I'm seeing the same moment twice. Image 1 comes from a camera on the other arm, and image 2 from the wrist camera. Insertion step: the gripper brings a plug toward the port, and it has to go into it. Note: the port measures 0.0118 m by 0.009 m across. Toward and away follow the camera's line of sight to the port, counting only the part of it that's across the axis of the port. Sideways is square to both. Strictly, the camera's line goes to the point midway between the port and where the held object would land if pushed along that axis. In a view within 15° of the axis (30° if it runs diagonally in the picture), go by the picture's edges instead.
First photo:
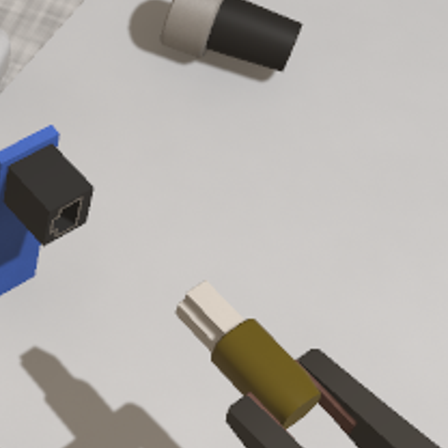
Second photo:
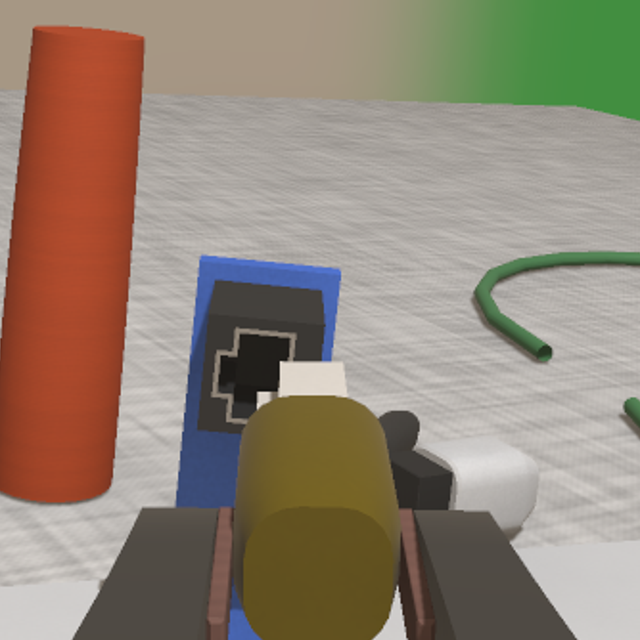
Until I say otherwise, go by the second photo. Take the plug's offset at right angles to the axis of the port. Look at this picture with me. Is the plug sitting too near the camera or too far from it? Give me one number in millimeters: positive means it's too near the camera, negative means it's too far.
+9.6 mm
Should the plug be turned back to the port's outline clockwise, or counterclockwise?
clockwise
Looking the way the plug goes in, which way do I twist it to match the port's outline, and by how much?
Clockwise, 5°
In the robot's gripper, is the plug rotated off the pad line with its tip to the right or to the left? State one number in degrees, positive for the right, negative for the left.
0
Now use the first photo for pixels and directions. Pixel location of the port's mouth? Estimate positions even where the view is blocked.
(68, 217)
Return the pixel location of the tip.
(192, 297)
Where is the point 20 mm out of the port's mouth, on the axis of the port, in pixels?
(113, 266)
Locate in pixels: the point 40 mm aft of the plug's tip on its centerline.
(300, 411)
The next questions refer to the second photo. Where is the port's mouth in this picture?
(260, 377)
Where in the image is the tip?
(310, 414)
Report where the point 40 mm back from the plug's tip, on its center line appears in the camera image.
(318, 578)
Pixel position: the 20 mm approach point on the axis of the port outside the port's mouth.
(258, 427)
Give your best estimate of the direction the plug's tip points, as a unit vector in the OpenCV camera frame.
[-0.03, -0.15, 0.99]
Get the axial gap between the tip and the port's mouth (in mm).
43.8 mm
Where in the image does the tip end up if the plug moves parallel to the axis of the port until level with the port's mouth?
(305, 308)
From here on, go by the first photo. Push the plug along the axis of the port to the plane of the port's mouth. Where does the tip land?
(87, 187)
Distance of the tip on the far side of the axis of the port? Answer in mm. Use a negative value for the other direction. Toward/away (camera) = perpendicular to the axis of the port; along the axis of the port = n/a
-6.2
